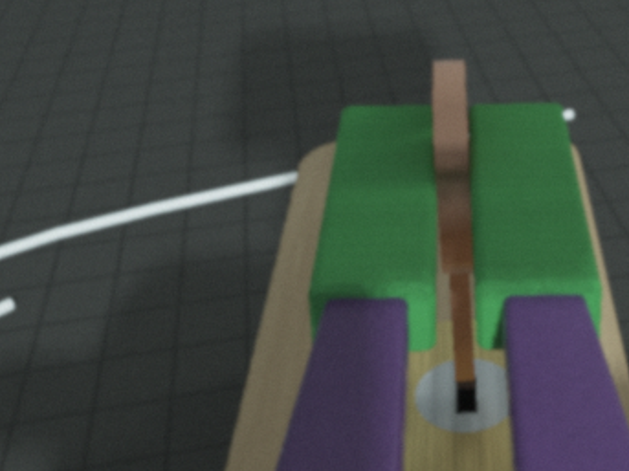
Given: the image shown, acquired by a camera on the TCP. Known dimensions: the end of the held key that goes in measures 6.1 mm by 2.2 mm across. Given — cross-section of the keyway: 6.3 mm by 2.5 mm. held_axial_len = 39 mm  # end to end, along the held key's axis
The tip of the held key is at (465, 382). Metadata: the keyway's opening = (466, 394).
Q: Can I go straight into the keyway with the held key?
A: Yes. It's lined up and straight, so slide it straight in.

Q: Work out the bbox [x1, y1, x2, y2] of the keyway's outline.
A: [455, 374, 477, 414]

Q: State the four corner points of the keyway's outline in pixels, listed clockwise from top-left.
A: (455, 375), (476, 374), (477, 413), (455, 414)

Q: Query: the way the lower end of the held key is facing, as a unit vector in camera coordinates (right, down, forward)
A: [0.04, 0.93, 0.37]

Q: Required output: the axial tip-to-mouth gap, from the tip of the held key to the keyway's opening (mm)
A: 1.6 mm

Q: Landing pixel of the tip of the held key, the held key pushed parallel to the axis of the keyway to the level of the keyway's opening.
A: (466, 393)

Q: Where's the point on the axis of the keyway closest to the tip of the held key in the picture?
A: (465, 383)
